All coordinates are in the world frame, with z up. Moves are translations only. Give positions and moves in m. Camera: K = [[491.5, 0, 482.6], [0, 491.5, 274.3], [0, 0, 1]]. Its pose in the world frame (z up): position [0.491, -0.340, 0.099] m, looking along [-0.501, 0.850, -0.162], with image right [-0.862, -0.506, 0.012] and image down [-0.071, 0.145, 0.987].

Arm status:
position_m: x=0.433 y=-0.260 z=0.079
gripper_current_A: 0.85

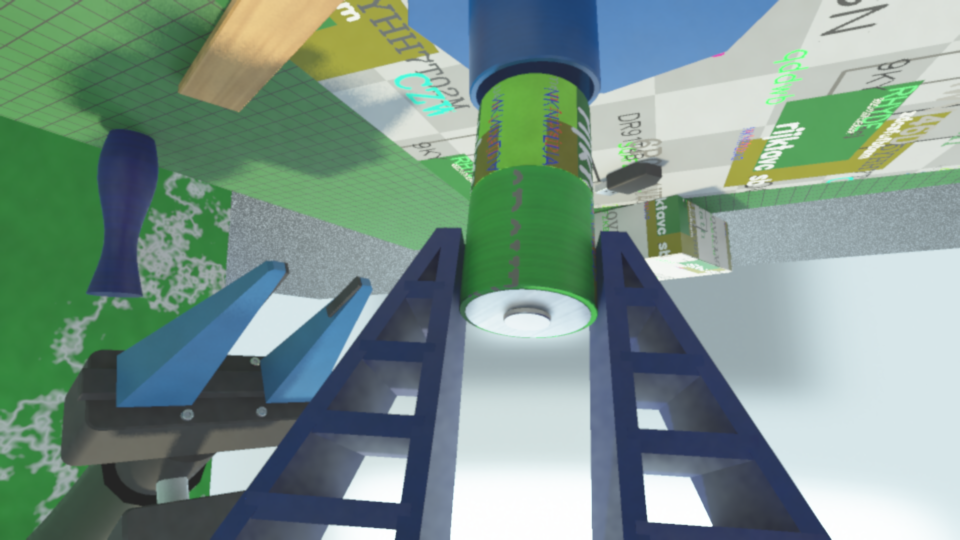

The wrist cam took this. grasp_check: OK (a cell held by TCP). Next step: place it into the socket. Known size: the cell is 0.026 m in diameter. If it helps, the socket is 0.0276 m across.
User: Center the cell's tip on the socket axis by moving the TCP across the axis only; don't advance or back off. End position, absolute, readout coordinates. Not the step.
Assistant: x=0.433 y=-0.260 z=0.079
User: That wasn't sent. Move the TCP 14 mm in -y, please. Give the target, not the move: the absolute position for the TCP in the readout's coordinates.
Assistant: x=0.433 y=-0.274 z=0.079
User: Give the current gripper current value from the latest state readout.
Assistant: 0.85 A
